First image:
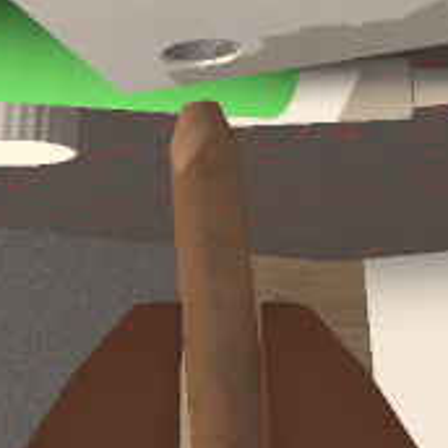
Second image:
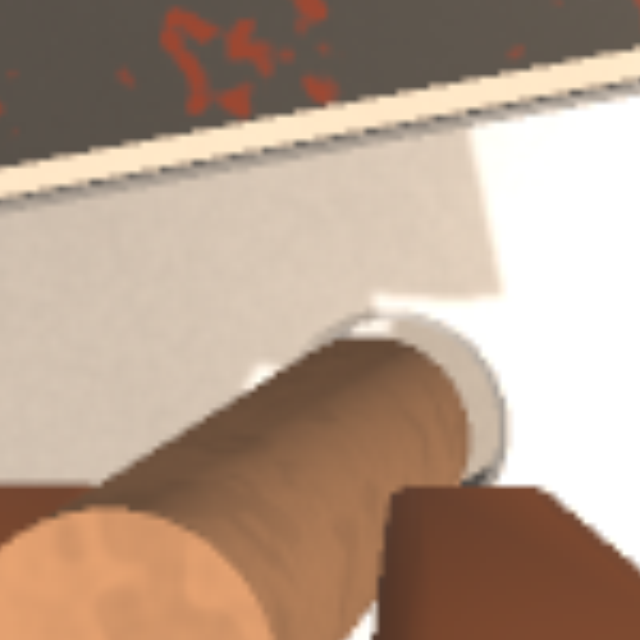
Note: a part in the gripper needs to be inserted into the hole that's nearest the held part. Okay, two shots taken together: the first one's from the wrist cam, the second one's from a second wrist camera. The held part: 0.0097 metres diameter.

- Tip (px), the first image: (200, 105)
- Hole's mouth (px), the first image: (203, 52)
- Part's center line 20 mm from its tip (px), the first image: (213, 254)
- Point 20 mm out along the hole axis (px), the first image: (217, 196)
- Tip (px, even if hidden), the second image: (388, 418)
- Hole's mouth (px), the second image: (391, 427)
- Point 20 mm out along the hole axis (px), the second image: (310, 508)
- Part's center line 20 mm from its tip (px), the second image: (305, 495)
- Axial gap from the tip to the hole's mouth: 7.1 mm
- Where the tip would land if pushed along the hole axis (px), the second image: (412, 395)
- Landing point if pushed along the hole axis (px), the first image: (195, 57)
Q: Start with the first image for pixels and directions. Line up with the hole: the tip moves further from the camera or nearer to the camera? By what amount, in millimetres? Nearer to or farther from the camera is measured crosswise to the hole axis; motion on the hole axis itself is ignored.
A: Nearer, 1.7 mm
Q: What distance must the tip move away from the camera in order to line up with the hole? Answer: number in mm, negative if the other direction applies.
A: -1.7
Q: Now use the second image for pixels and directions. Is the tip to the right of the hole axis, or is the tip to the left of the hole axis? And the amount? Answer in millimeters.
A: Right, 1.2 mm
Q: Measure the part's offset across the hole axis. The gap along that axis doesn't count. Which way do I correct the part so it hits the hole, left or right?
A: left
